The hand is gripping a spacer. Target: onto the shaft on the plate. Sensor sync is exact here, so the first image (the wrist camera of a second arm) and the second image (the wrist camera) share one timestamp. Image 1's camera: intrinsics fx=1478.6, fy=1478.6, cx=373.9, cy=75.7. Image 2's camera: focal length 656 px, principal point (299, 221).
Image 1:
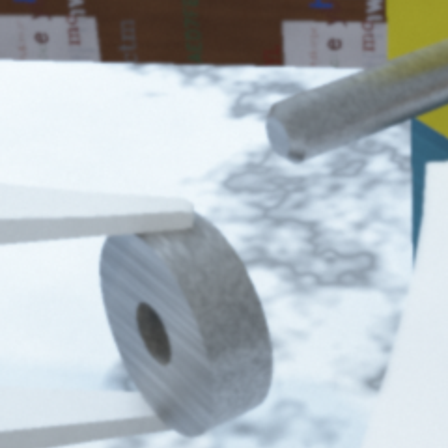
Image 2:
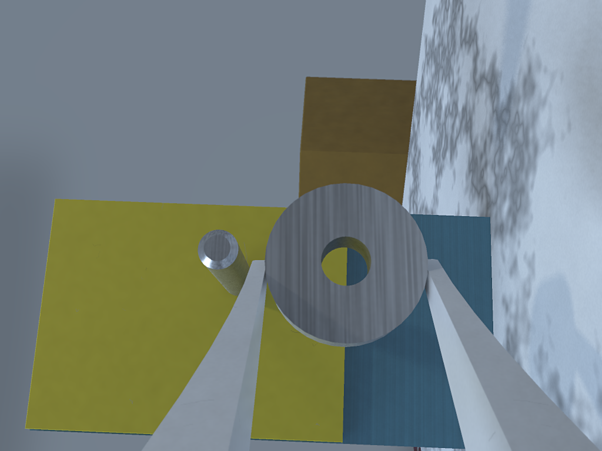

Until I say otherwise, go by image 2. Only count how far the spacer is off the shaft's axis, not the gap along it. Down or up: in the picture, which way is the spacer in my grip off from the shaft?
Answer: down
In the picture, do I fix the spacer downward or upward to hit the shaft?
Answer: Fix it upward in the picture.
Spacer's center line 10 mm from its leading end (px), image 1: (165, 328)
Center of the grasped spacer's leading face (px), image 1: (213, 307)
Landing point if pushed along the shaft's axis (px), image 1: (267, 284)
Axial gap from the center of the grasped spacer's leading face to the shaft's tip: 12 mm
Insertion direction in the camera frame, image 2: [0.01, 0.23, 0.97]
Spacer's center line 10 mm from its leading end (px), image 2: (345, 262)
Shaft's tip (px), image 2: (217, 248)
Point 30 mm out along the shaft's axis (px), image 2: (200, 223)
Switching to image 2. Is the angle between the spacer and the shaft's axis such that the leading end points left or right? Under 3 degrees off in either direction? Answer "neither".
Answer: neither
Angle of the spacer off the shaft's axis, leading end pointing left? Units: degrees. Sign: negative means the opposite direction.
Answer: -1
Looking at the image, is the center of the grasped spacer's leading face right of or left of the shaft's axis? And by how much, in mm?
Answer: Right, 34 mm
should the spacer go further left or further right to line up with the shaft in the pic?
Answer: further left
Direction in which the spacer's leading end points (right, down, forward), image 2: [0.03, 0.25, 0.97]
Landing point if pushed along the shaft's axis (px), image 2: (341, 276)
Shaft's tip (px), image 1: (277, 136)
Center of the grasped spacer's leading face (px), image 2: (344, 270)
